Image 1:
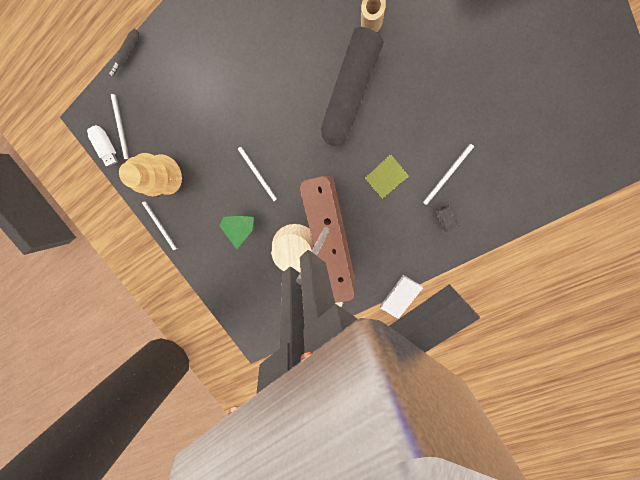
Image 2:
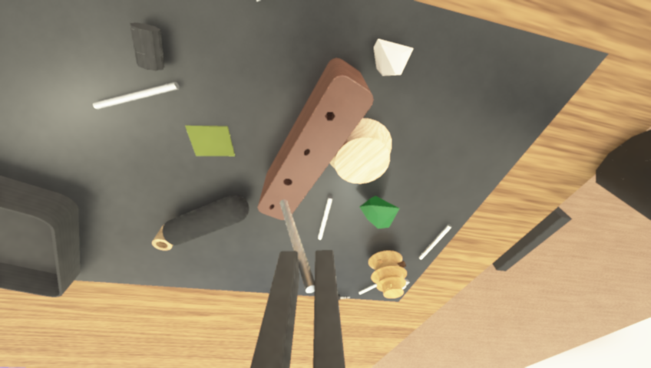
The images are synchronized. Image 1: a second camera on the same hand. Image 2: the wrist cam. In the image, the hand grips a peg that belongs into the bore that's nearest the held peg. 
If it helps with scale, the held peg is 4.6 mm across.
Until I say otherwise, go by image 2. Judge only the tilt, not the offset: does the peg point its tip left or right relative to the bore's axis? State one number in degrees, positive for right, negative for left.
-15

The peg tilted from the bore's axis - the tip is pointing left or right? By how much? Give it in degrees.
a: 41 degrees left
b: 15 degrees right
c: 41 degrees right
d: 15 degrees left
d

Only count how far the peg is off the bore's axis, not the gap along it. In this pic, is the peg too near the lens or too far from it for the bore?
Too near

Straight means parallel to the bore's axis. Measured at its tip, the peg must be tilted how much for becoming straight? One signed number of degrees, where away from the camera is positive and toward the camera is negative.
-10°

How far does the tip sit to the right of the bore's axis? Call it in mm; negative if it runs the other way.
-0.7

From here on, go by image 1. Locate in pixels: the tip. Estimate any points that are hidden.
(326, 229)

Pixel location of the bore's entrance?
(327, 221)

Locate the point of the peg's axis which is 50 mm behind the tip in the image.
(306, 269)

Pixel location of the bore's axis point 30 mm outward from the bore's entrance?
(322, 229)

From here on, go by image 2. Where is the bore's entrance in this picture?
(287, 182)

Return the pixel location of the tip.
(283, 202)

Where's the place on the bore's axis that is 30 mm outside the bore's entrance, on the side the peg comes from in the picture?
(283, 213)

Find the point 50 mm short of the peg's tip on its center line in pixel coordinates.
(304, 267)

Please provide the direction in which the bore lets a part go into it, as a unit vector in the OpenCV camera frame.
[-0.03, -0.63, 0.77]

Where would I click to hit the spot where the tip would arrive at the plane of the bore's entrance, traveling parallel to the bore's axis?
(287, 179)

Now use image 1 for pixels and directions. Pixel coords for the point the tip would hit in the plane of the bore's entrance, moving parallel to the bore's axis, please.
(329, 223)

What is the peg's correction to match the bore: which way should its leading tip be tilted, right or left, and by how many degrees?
Left, 8 degrees

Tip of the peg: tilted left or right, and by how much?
Right by 8°
